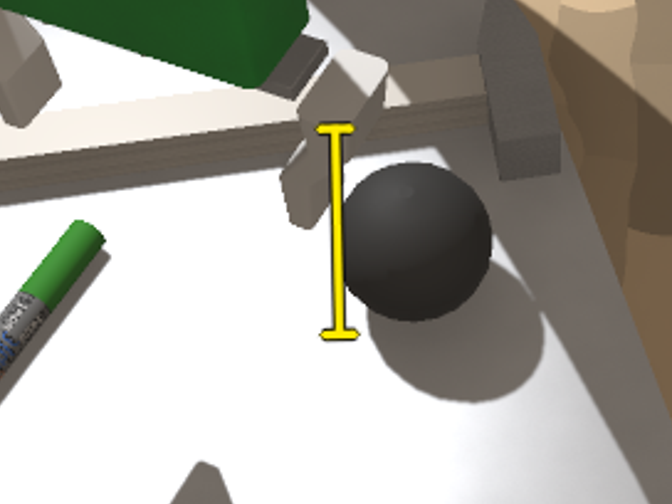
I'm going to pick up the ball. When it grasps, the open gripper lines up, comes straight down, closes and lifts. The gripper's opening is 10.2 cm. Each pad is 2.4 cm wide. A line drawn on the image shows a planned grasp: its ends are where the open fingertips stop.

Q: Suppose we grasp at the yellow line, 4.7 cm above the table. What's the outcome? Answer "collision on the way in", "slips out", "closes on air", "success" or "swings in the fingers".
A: slips out
